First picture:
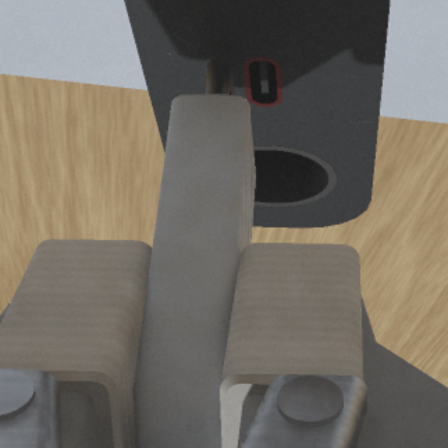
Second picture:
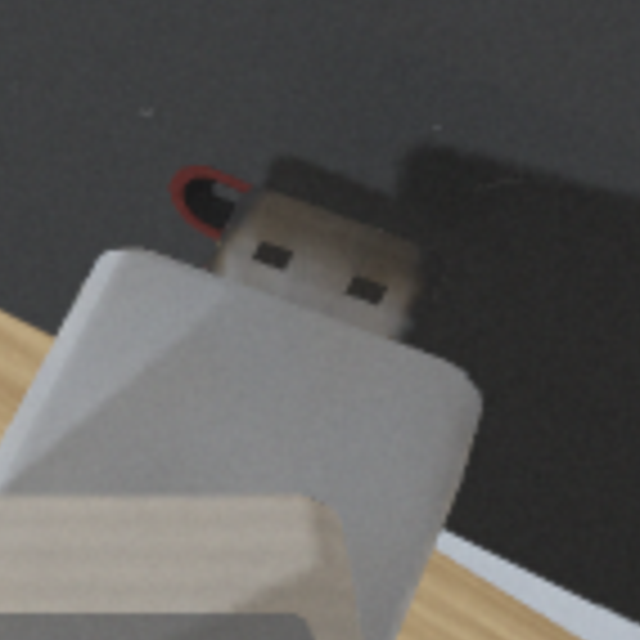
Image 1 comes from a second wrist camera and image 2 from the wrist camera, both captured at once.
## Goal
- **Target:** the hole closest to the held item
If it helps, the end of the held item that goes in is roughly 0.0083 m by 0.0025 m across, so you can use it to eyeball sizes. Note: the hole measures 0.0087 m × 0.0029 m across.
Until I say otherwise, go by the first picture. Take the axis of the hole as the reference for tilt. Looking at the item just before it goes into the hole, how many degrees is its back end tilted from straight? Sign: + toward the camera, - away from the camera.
+7°
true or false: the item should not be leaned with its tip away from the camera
true
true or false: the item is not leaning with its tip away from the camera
false
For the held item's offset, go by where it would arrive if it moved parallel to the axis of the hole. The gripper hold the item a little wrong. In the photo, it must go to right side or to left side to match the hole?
Right side
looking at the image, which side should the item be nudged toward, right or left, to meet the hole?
right
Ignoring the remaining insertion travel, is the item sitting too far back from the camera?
No.
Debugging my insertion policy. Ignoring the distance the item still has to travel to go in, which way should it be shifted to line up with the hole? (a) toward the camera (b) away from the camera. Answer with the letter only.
b
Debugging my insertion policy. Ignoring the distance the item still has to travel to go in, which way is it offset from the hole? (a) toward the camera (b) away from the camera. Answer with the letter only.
a
